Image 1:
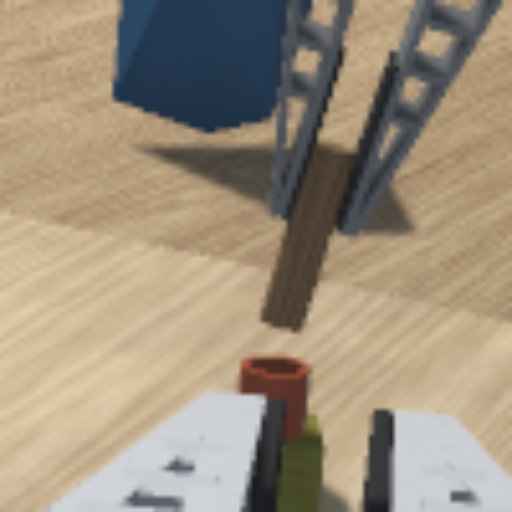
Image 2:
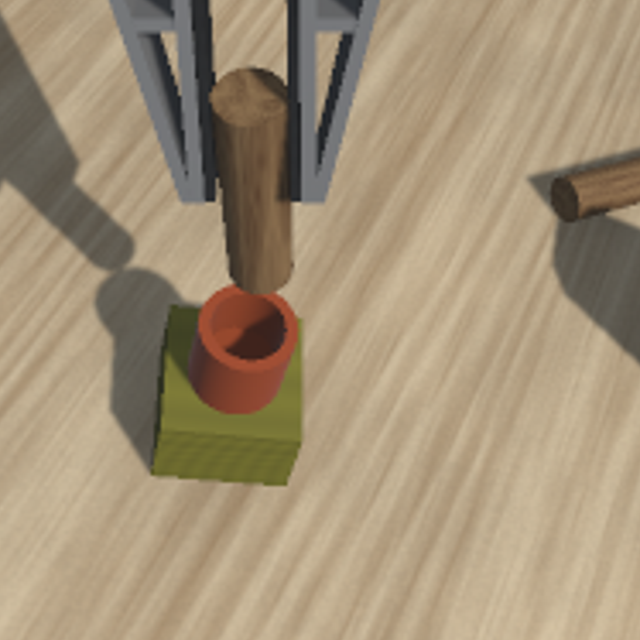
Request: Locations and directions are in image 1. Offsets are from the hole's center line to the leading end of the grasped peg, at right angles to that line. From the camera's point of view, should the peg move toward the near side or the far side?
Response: Toward the far side.
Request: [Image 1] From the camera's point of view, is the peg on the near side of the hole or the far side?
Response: The near side.
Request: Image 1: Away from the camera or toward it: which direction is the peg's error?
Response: Toward the camera.
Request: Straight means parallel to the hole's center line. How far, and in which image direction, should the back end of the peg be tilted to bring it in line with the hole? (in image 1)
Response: 11.2° to the left
